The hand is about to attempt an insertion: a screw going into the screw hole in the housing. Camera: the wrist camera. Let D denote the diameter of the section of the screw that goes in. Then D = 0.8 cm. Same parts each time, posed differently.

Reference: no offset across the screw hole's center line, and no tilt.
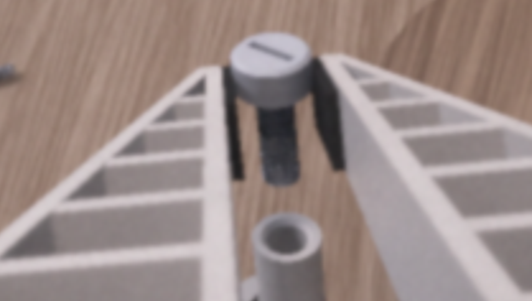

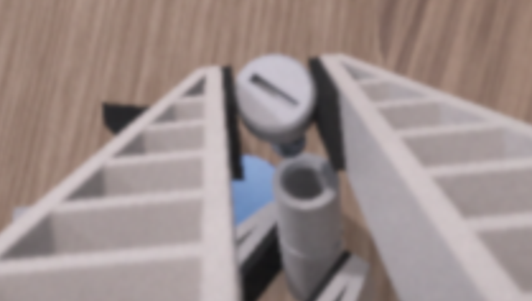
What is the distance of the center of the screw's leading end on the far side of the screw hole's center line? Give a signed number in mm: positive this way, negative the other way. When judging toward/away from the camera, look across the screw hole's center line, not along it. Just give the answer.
4

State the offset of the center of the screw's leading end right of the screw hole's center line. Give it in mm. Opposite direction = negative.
-3
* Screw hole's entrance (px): (305, 180)
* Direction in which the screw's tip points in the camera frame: [0.21, 0.49, 0.84]

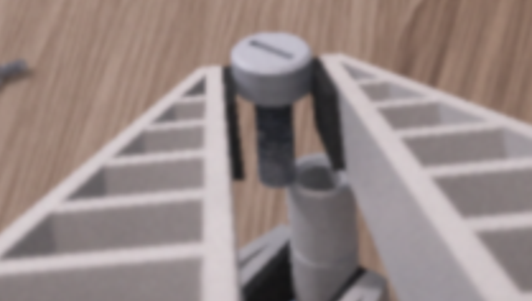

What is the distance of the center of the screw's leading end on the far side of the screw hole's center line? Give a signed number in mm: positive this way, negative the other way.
-4

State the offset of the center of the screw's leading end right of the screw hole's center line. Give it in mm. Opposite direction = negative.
-9
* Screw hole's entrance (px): (319, 174)
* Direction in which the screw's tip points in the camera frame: [0.08, 0.92, 0.38]
